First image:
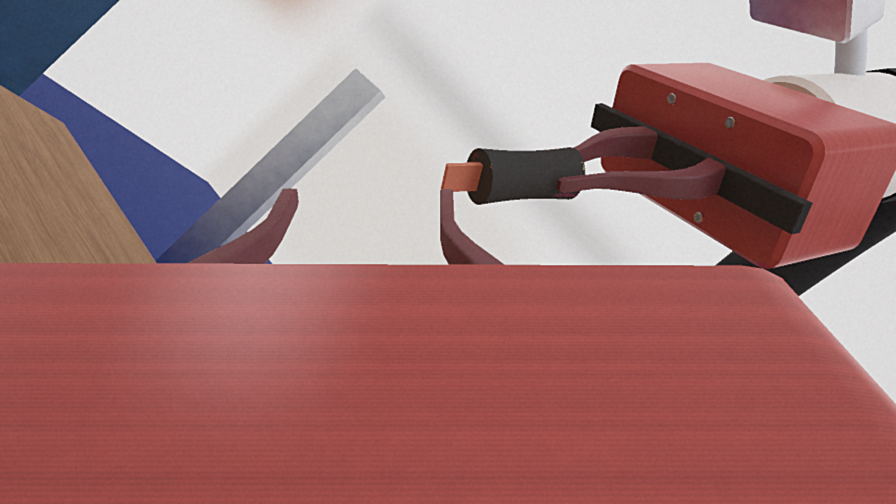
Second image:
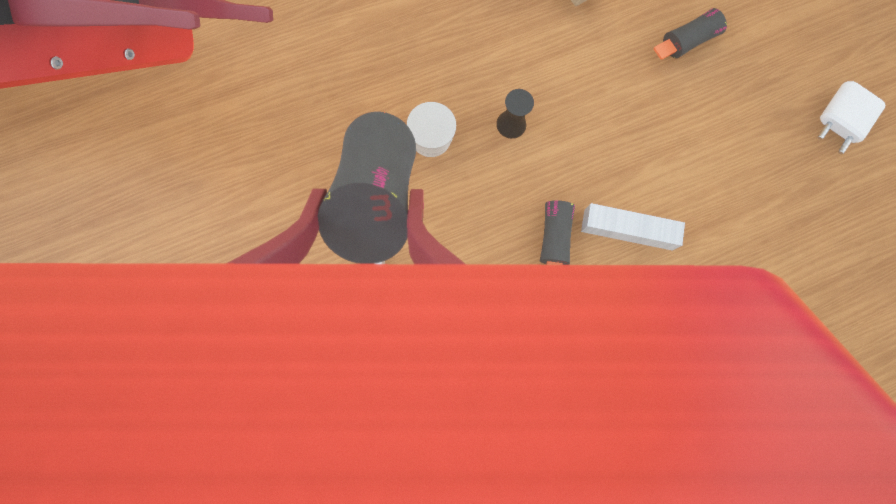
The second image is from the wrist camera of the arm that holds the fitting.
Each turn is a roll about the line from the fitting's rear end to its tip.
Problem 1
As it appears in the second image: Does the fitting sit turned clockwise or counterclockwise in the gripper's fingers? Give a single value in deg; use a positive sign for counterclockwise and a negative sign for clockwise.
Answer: 6
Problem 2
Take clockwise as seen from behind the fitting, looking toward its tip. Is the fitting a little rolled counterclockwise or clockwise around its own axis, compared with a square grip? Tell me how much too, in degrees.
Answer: 6 deg counterclockwise
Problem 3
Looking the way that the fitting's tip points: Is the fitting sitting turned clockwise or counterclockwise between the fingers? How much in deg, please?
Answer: 6 deg counterclockwise
